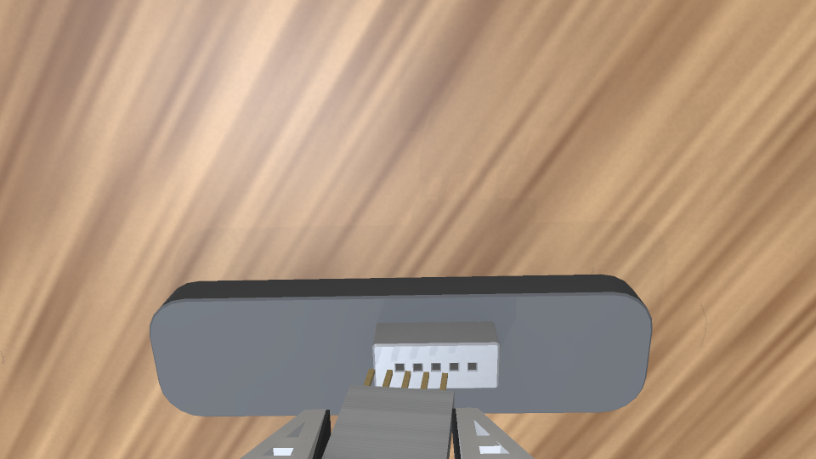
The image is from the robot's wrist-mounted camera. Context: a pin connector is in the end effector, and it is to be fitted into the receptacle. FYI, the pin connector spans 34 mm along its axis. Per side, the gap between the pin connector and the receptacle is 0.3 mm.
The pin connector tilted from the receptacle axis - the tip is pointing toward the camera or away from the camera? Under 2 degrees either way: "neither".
neither
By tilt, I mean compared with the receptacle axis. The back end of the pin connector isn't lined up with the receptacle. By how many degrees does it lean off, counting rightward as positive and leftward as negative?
-7.0°
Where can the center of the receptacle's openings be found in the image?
[436, 367]
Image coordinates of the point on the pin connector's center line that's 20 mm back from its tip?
[390, 445]
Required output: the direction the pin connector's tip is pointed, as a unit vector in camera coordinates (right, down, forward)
[0.14, -0.35, 0.93]
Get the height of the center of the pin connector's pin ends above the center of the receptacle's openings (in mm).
2 mm
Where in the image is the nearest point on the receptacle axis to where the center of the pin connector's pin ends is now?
[436, 373]
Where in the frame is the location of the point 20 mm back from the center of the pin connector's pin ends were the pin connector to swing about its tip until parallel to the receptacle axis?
[405, 445]
